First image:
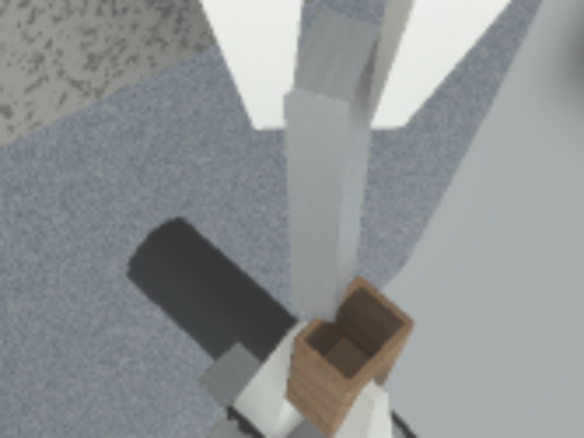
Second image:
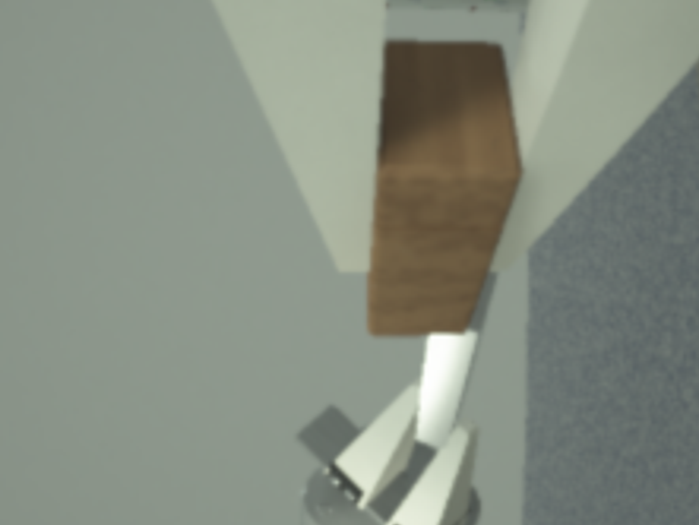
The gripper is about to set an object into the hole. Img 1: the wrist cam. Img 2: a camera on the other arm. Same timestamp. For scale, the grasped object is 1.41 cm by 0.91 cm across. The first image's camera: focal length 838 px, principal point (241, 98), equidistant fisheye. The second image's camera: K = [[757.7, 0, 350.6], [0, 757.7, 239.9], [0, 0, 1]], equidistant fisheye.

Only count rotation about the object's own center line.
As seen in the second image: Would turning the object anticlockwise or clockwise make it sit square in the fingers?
clockwise

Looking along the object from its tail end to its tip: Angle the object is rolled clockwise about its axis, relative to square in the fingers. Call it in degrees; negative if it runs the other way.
23.8

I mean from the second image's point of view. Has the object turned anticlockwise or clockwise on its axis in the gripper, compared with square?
anticlockwise
